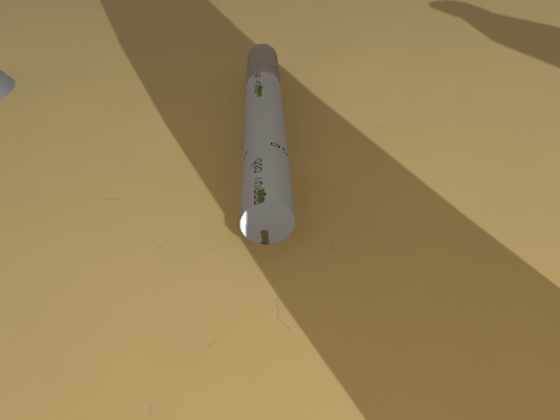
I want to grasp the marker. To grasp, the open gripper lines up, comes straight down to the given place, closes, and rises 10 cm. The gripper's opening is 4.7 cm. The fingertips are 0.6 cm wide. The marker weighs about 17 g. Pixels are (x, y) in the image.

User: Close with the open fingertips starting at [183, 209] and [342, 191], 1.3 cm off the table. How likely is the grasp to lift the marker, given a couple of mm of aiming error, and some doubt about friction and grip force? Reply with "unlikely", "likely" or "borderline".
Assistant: borderline
